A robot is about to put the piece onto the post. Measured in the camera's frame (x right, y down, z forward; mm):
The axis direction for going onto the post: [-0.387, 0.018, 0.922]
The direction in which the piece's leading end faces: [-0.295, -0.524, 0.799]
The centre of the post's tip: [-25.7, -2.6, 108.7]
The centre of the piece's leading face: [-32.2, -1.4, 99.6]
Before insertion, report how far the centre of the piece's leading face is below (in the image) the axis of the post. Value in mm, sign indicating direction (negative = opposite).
1.3

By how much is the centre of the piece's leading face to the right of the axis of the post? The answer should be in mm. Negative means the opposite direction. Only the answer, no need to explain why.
-9.6

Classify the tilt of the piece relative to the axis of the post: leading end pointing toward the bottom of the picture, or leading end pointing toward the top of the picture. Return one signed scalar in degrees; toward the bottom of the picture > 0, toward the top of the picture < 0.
-33

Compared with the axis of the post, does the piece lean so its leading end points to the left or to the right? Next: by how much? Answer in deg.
2 degrees right
